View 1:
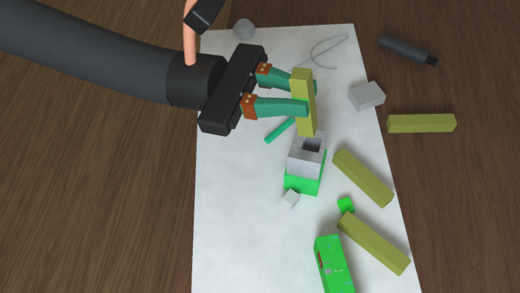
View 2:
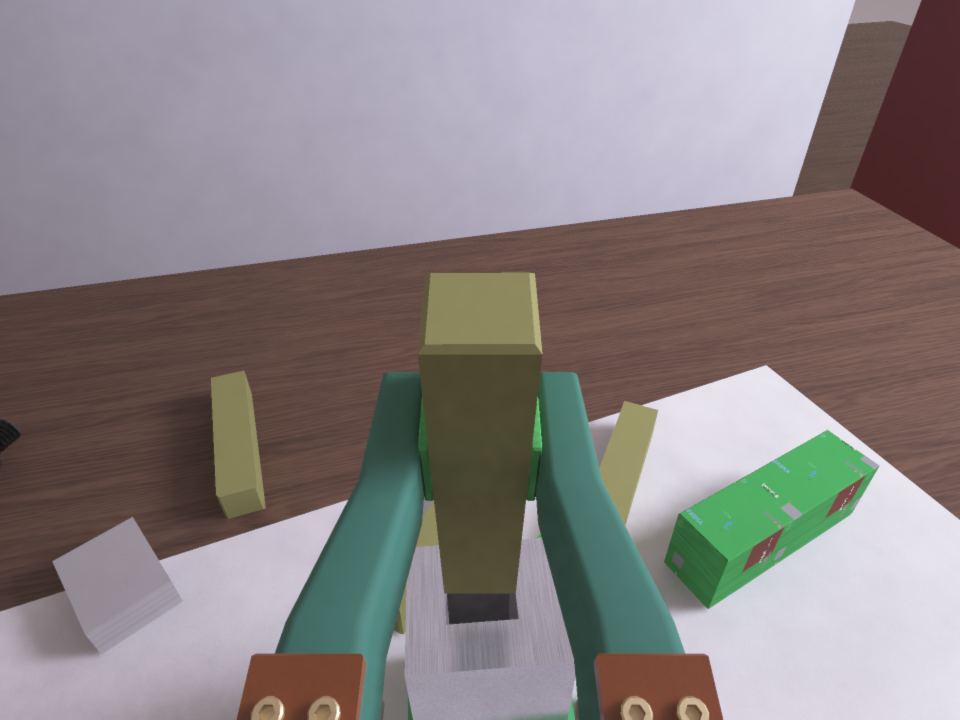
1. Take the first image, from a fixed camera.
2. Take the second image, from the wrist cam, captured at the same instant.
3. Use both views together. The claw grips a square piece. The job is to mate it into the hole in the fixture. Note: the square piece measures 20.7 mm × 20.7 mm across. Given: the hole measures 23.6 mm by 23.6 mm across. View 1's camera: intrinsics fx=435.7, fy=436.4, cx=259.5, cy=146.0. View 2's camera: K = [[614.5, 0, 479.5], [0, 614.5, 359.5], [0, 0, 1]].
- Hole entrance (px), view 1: (311, 144)
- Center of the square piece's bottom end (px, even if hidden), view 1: (308, 131)
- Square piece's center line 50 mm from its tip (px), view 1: (304, 105)
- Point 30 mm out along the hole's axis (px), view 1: (313, 130)
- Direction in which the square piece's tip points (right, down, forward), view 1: [0.17, 0.59, 0.79]
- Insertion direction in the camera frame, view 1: [0.02, 0.56, 0.83]
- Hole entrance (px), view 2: (479, 588)
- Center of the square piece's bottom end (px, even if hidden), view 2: (480, 560)
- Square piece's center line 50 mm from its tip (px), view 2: (480, 472)
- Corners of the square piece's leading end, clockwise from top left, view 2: (450, 532), (509, 532), (511, 590), (448, 590)
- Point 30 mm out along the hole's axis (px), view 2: (478, 534)
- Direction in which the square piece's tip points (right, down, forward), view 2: [0.00, 0.67, 0.74]
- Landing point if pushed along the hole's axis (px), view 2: (481, 607)
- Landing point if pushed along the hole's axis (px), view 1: (306, 142)

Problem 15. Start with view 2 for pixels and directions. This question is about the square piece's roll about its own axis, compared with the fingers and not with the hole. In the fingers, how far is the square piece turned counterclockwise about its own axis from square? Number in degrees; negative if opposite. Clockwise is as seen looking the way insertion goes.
0

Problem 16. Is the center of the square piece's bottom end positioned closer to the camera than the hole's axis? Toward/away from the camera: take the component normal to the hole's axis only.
Yes

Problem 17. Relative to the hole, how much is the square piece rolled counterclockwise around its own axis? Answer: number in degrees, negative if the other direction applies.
-4

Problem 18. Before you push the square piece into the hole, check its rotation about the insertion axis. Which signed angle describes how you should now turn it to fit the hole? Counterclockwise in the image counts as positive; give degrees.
+4°

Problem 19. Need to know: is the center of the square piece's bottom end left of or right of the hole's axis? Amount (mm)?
Right, 0.2 mm

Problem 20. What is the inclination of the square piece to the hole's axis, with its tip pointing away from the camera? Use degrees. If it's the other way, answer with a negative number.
9

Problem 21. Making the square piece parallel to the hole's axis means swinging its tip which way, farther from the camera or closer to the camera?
Closer
